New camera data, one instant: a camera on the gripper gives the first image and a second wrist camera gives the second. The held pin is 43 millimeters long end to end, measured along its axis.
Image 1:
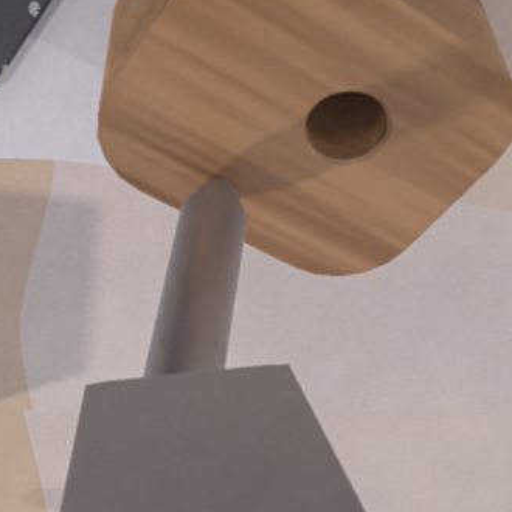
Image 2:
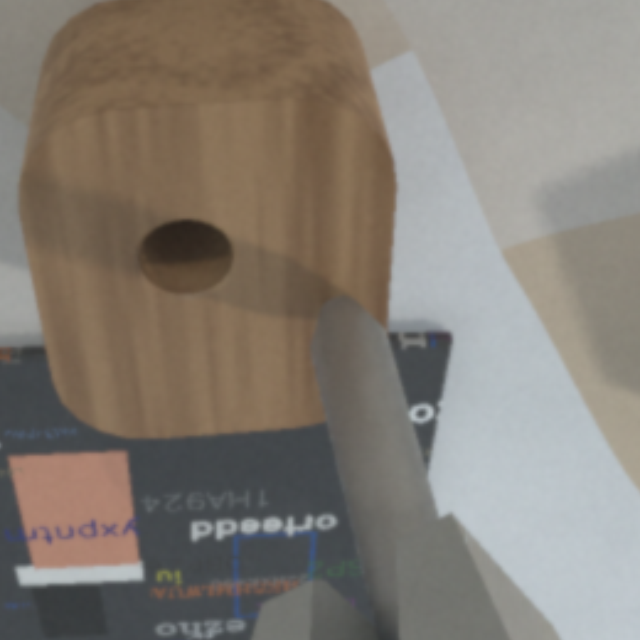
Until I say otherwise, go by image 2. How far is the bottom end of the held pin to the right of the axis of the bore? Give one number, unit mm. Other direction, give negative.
+13.5
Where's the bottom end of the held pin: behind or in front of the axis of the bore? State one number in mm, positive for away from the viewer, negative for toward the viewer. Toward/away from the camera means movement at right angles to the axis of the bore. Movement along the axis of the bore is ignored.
+7.6
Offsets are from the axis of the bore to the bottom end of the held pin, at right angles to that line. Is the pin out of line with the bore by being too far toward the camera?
No
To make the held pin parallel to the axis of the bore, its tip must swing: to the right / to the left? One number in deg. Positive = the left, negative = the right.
-4
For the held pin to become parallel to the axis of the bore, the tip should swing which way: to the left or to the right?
right
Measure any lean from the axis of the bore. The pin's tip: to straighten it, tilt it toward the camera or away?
Away, by 6°.
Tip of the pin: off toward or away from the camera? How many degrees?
Toward, 6°
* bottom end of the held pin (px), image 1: (217, 192)
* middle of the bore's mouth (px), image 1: (346, 128)
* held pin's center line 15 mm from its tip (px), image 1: (200, 288)
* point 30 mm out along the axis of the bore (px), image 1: (382, 340)
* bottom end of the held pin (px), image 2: (340, 309)
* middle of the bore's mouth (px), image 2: (185, 260)
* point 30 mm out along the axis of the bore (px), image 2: (196, 527)
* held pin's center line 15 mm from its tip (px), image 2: (372, 436)
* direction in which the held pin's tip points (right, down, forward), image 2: [-0.23, -0.79, 0.57]
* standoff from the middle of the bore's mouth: 0.4 mm
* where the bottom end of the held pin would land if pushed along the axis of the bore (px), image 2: (339, 307)
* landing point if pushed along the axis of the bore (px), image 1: (217, 190)
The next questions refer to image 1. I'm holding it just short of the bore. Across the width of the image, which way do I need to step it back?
To the right.
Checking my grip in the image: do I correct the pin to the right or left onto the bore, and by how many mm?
Right, 14.0 mm
